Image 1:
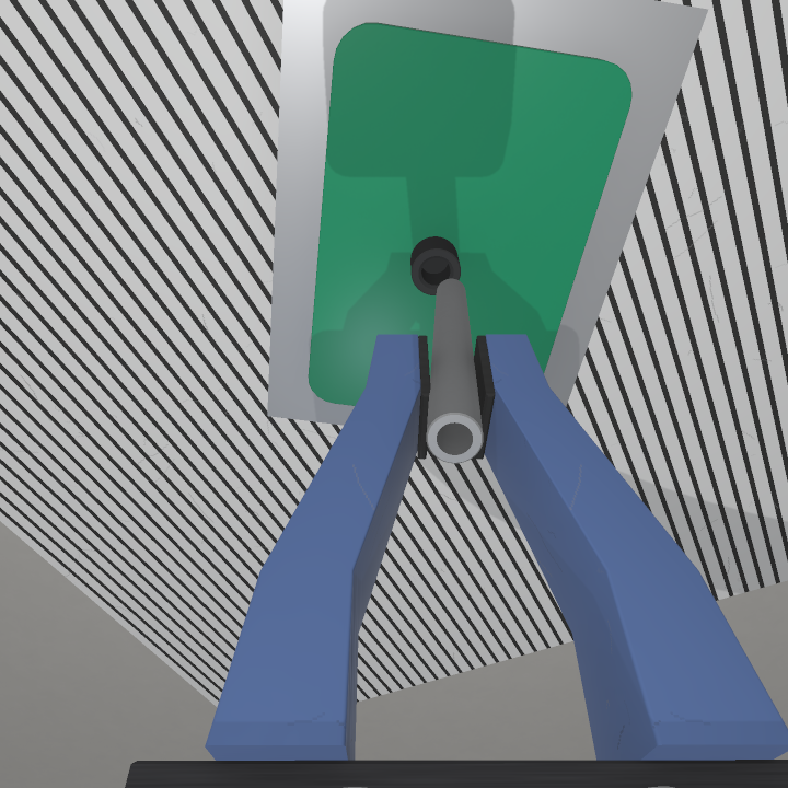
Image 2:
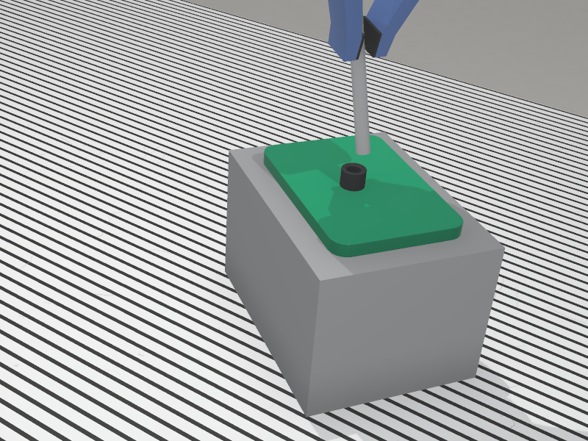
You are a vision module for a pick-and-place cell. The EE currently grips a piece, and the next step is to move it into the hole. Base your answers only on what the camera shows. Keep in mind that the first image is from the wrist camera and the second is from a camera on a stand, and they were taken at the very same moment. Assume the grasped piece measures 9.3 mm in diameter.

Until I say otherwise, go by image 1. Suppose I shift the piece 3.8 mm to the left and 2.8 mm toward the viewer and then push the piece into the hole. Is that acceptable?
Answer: Not yet. Tilt the piece's back end 2 deg to the right and 11 deg away from the viewer, pivoting on its leading end. Then make that move, and push it straight in.
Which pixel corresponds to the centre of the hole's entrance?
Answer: [436, 273]
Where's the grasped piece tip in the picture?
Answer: [451, 293]
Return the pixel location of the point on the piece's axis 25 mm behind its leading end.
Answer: [451, 313]
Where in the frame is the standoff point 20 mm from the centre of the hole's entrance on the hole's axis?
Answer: [439, 297]
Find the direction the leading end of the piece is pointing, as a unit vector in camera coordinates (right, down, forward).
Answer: [0.09, -0.38, 0.92]
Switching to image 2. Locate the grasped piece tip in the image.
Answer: [363, 152]
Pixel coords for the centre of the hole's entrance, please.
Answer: [354, 168]
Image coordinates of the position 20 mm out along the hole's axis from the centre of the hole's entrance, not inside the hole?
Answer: [357, 140]
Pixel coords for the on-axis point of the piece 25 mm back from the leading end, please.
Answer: [361, 115]
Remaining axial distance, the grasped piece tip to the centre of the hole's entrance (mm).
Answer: 11.8 mm
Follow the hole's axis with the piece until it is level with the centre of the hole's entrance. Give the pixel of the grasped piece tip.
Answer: [361, 168]
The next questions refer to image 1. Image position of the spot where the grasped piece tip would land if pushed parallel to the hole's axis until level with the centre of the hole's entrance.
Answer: [448, 278]
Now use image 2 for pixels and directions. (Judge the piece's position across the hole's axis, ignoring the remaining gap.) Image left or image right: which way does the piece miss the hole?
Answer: Image right
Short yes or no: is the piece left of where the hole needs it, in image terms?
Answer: No
